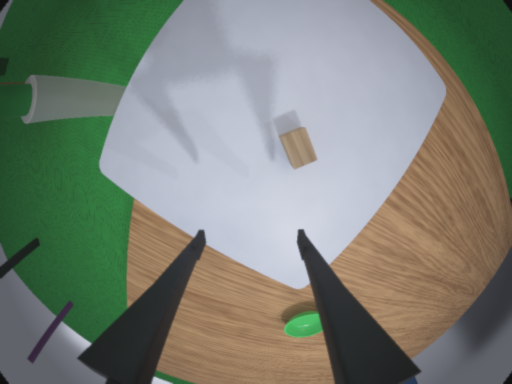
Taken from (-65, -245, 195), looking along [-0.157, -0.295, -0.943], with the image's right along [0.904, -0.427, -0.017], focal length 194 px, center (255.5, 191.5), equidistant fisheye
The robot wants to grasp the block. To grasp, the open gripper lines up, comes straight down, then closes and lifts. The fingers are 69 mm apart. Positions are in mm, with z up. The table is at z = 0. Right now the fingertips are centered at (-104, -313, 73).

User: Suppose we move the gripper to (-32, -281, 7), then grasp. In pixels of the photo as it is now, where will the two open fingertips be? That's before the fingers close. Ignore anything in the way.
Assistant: (270, 146) and (337, 147)

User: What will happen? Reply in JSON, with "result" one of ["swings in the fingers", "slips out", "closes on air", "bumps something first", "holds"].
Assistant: {"result": "holds"}
